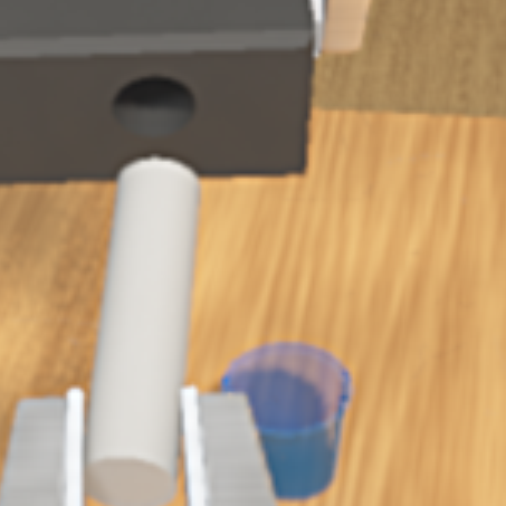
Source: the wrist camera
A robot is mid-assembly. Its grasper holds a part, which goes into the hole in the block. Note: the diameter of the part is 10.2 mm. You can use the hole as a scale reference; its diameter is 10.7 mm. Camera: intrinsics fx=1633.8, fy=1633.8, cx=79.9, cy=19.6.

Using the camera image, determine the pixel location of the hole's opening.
(154, 106)

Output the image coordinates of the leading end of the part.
(159, 188)

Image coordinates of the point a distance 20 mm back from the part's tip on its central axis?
(145, 322)

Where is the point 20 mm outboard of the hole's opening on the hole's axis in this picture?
(160, 225)

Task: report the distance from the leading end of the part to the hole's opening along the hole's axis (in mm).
12.4

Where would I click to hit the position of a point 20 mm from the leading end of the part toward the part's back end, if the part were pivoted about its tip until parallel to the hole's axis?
(166, 319)

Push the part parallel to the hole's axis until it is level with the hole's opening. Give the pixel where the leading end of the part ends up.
(155, 116)

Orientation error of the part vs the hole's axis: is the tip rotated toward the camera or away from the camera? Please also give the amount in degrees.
1° toward

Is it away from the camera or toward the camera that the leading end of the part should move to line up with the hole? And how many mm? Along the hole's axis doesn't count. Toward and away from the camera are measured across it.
1.8 mm toward

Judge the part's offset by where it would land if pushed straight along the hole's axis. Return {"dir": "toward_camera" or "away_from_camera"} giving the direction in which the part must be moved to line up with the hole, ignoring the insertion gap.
{"dir": "toward_camera"}

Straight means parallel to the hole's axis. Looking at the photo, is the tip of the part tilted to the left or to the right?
To the right.

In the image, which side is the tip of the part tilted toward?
Right
